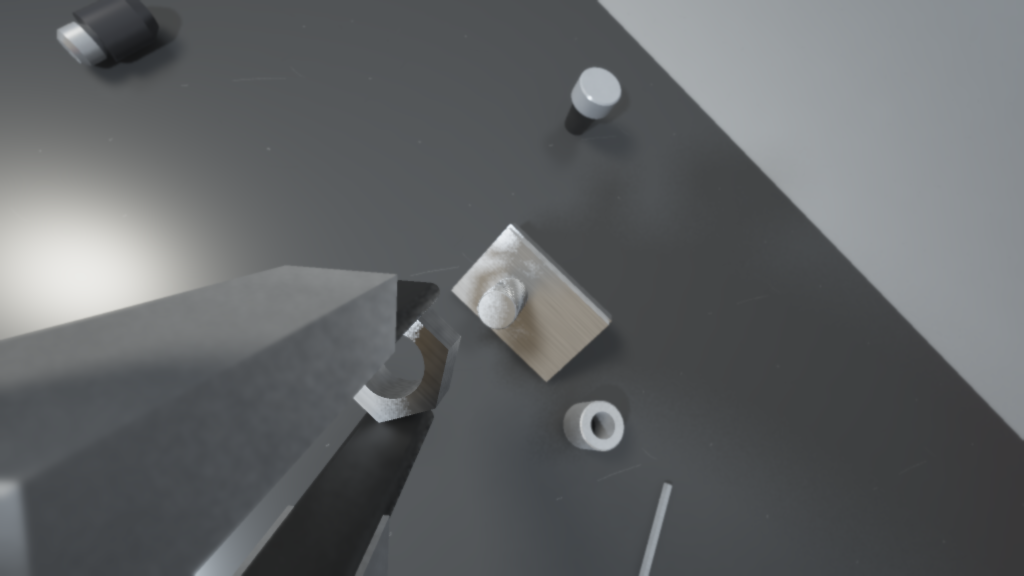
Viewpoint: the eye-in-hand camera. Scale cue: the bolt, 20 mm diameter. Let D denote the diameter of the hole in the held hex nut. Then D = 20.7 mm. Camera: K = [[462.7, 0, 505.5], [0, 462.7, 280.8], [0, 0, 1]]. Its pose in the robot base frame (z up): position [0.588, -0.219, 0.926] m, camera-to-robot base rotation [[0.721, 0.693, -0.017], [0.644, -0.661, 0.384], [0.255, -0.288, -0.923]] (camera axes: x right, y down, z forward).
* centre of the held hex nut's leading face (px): [409, 350]
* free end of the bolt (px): [496, 310]
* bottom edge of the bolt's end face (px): [496, 328]
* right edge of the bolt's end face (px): [515, 311]
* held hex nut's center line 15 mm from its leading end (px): [392, 363]
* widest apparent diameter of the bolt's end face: 38 px
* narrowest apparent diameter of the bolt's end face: 35 px
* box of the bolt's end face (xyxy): [478, 292, 515, 328]
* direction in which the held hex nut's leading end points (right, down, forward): [0.12, -0.12, 0.99]
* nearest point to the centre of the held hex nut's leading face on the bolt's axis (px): [444, 368]
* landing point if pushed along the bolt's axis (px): [472, 298]
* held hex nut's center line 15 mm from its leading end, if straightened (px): [388, 367]
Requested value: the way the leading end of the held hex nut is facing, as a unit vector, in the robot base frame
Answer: [-0.01, 0.53, -0.85]
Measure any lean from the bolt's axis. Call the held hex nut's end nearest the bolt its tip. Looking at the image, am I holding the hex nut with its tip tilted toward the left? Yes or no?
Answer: Yes
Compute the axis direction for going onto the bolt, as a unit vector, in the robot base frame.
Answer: [0.00, 0.64, -0.77]
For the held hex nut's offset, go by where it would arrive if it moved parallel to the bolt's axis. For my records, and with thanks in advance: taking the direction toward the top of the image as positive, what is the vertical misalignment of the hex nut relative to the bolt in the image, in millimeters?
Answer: +5.5 mm
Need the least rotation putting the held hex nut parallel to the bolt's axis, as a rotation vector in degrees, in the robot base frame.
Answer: [7, 0, 0]
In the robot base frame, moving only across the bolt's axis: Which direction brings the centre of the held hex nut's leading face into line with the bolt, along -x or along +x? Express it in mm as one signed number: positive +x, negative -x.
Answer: 12.7
